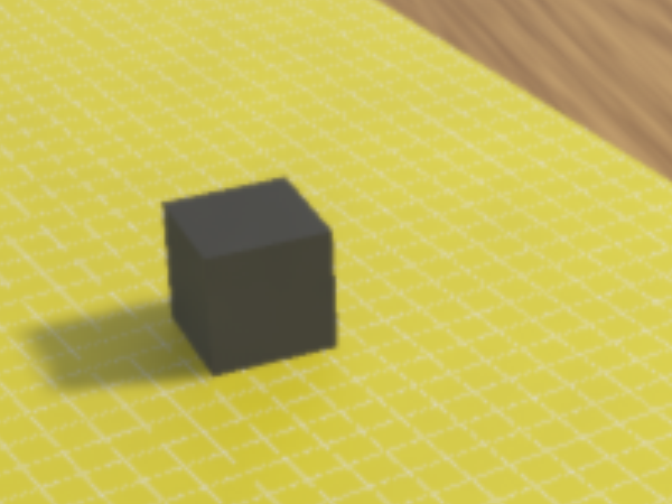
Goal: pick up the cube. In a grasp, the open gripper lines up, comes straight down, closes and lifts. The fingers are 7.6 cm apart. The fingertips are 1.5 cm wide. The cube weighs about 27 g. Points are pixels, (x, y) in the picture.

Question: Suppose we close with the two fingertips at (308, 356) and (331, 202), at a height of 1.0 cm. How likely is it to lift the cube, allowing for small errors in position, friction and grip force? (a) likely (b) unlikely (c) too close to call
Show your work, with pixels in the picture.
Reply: Way in: clear.
The fingers overlap it by 2.1 cm from their tips.
They meet a corner or a slope.
That's too steep for friction to hold.
Answer: b
